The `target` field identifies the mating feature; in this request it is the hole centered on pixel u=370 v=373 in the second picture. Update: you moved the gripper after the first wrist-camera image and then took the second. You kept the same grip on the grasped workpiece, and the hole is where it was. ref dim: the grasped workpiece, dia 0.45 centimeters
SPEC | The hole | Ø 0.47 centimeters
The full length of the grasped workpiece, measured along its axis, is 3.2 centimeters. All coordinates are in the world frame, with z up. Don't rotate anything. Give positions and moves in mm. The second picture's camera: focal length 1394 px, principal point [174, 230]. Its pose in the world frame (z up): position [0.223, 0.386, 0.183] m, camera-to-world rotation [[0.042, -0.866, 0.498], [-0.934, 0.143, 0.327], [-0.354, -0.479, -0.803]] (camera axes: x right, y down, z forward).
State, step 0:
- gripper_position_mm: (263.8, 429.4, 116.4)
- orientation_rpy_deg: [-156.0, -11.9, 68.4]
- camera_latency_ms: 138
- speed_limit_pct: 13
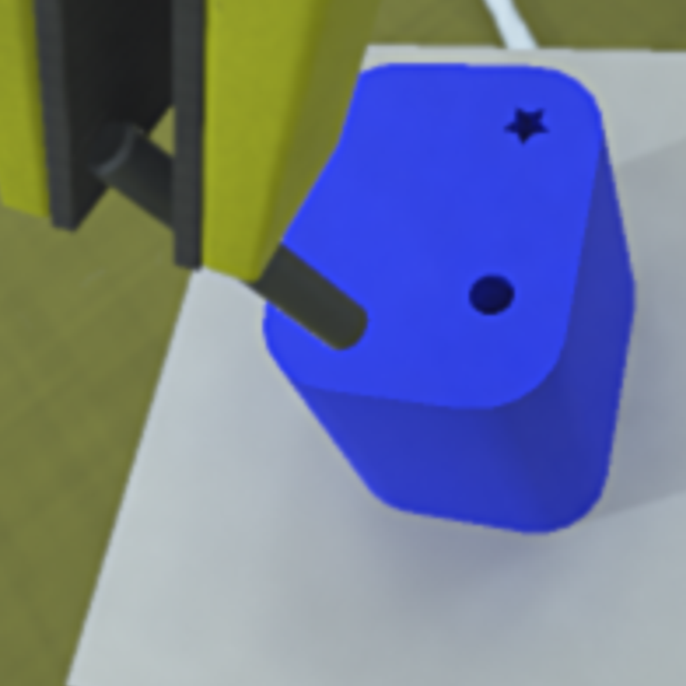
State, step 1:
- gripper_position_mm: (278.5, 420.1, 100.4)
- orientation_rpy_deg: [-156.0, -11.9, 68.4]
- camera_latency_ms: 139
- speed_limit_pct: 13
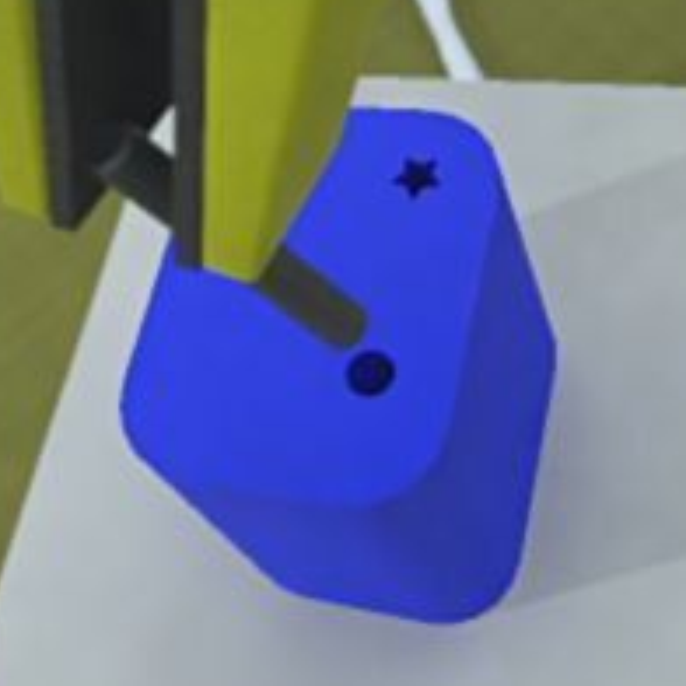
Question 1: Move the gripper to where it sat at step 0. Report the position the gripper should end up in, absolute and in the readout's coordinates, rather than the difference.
(263.8, 429.4, 116.4)
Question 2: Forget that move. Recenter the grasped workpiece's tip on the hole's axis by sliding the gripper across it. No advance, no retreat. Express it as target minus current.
(0.8, 0.8, 0.0)
